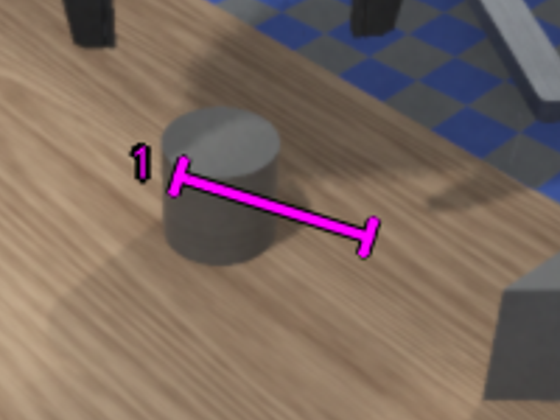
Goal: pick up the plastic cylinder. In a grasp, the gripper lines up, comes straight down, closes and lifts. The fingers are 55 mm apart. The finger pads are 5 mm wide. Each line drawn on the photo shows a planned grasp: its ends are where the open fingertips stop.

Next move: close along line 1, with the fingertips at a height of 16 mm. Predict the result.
A finger hits the plastic cylinder on the way in.
